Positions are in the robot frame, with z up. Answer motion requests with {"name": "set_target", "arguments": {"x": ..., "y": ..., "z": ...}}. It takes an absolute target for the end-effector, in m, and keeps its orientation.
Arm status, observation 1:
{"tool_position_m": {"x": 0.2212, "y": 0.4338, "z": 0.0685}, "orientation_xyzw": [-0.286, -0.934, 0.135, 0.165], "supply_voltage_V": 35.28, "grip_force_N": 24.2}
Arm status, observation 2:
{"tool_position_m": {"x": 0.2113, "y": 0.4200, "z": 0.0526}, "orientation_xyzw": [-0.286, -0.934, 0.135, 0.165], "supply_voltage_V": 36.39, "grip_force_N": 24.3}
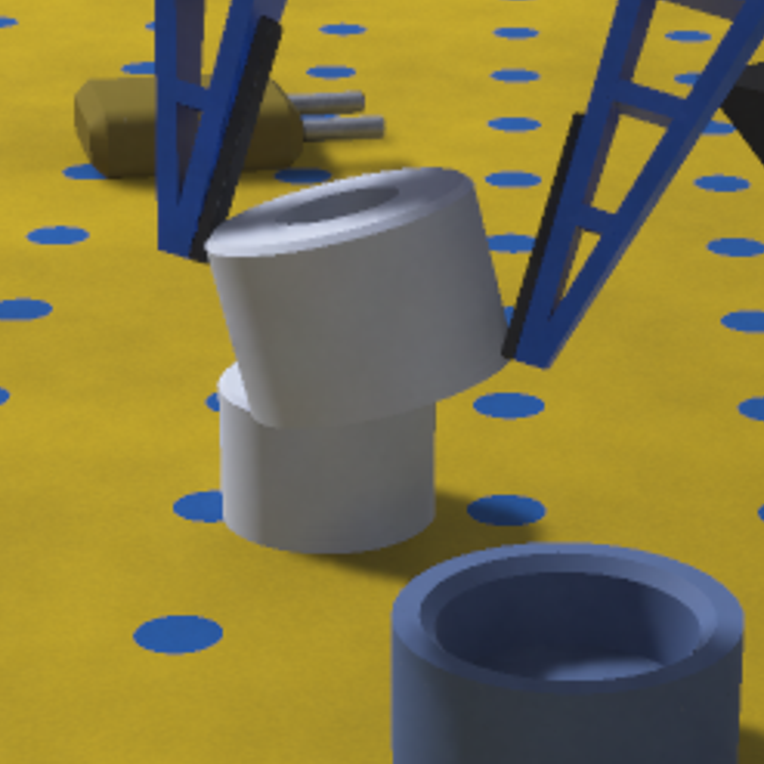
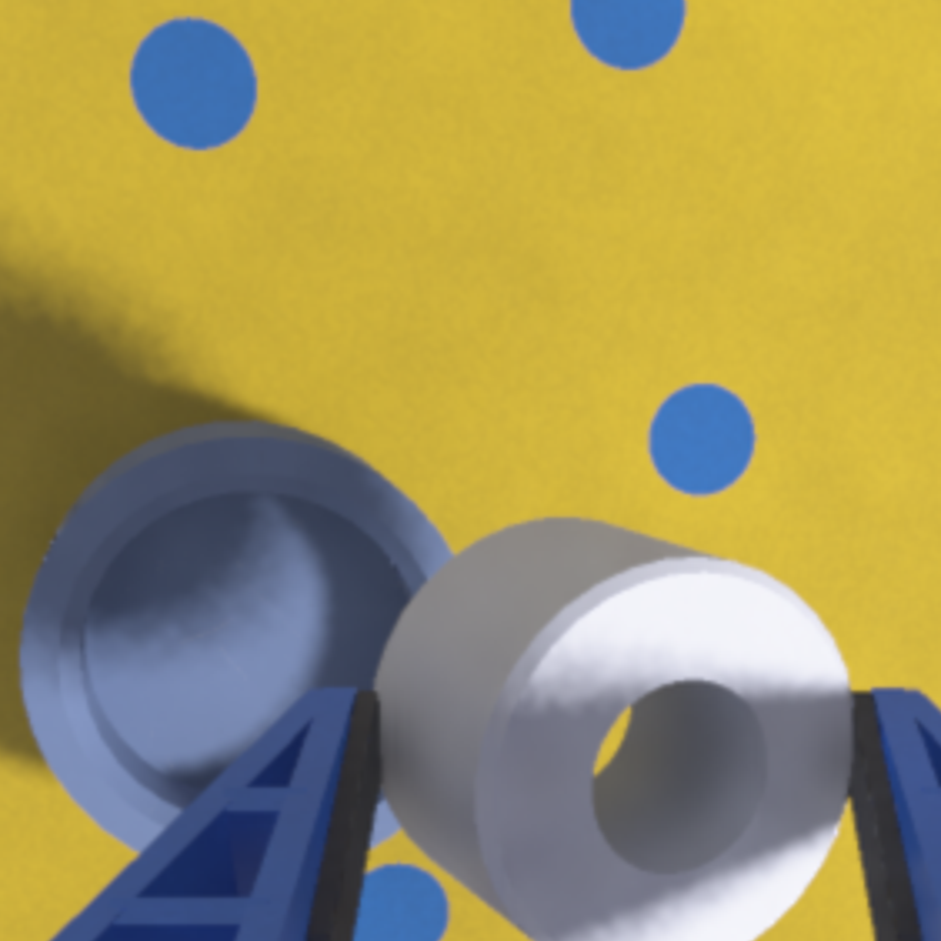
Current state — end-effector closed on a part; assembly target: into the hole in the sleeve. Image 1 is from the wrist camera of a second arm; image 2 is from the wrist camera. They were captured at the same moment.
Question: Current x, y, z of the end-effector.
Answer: {"x": 0.2113, "y": 0.4200, "z": 0.0526}

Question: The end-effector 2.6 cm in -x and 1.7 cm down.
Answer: {"name": "set_target", "arguments": {"x": 0.1853, "y": 0.4200, "z": 0.0356}}
